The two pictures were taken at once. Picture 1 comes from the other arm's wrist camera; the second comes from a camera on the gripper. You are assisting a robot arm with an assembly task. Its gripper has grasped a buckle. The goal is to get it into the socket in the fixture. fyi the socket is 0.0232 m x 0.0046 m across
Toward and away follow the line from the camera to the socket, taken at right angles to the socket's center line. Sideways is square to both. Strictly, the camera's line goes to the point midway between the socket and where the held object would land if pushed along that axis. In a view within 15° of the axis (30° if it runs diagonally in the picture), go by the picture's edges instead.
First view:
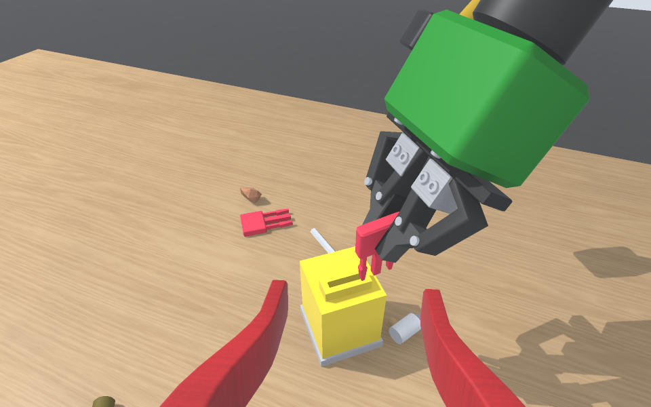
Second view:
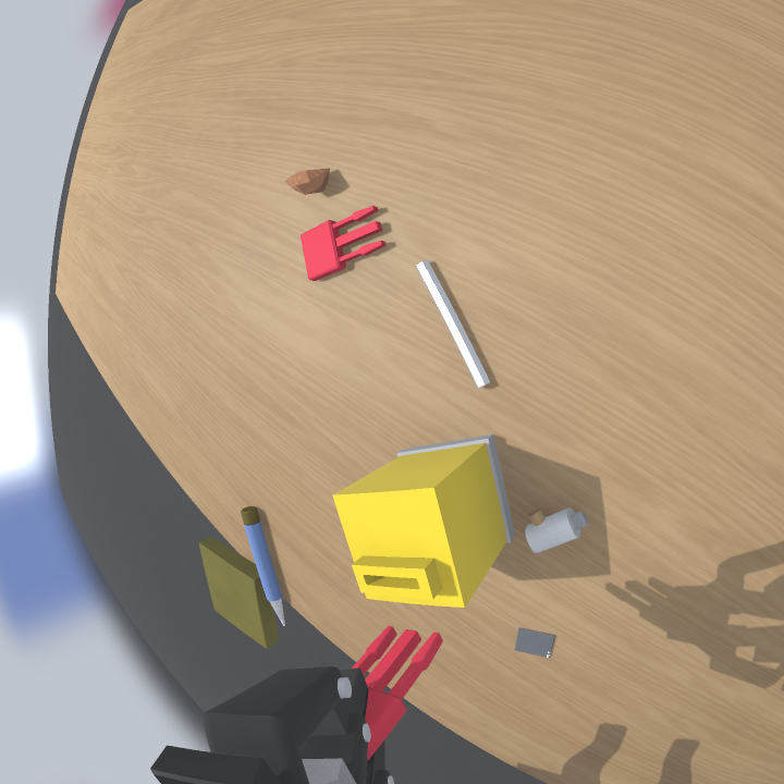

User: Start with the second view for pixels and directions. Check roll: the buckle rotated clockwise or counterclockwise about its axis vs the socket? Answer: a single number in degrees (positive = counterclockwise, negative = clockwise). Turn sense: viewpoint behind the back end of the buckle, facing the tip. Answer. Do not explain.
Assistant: +4

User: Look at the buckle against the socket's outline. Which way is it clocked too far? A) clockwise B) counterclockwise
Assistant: B

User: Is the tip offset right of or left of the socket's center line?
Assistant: Right

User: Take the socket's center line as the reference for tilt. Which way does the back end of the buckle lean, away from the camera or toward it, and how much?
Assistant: Away from the camera, 8 degrees.

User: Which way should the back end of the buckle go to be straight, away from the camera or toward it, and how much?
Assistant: Toward the camera, 8 degrees.

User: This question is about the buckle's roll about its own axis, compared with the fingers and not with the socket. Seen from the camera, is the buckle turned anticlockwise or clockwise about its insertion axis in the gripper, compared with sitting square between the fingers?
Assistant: Anticlockwise

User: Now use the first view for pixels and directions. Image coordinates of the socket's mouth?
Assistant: (345, 280)

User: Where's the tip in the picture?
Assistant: (375, 272)

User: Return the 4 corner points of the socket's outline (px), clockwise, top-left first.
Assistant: (327, 282), (361, 272), (363, 278), (329, 287)

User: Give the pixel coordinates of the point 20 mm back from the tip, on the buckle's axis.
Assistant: (377, 253)

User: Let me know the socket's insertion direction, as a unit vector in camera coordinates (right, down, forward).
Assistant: [0.00, 0.76, 0.65]

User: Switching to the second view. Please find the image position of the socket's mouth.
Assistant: (390, 582)

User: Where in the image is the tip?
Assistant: (414, 633)

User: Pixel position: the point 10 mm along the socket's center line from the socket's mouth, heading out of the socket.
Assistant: (374, 597)

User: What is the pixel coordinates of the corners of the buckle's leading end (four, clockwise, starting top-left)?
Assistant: (387, 625), (438, 632), (443, 641), (392, 634)

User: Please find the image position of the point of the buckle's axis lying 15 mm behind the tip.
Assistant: (388, 667)

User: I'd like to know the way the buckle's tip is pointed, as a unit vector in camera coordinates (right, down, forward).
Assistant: [0.54, -0.31, 0.78]

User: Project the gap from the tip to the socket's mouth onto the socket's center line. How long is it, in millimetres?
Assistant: 13.6 mm

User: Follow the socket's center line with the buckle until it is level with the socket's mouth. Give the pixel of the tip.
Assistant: (433, 609)

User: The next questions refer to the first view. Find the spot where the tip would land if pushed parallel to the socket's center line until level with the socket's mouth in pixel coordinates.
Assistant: (373, 286)
